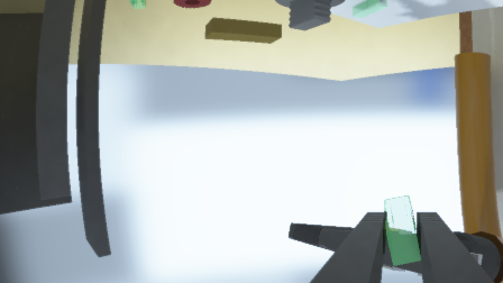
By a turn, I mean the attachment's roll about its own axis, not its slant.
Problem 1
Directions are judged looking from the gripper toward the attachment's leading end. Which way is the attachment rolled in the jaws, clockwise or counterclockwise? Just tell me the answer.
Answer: counterclockwise
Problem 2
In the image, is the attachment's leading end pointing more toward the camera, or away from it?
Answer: away
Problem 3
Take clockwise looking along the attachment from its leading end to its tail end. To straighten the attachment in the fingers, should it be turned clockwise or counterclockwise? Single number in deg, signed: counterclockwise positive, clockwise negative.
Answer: 11
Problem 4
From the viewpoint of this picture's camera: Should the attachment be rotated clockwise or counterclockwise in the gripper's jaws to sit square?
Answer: clockwise
